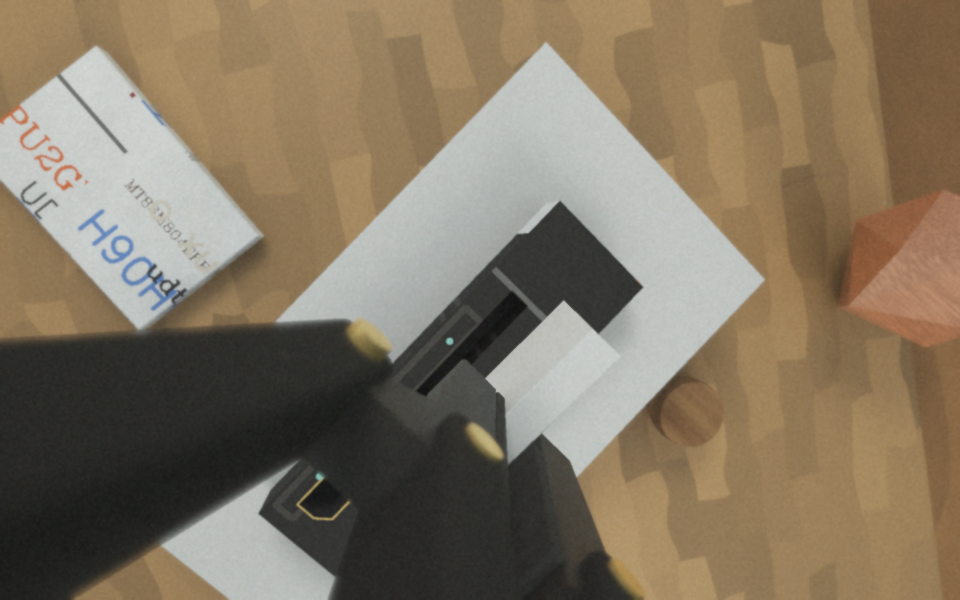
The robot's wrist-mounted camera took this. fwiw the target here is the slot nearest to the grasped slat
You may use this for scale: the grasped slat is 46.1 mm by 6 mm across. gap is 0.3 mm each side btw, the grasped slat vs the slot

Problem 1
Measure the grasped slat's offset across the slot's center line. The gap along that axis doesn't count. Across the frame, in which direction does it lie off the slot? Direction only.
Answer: right
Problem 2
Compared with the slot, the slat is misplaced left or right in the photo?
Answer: Right
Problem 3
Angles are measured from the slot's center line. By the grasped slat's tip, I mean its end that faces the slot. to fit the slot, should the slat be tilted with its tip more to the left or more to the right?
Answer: left
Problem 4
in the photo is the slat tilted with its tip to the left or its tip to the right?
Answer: right
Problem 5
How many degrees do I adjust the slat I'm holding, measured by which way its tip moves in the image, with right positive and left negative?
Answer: -9°
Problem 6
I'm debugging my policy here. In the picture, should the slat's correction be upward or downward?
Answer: Downward
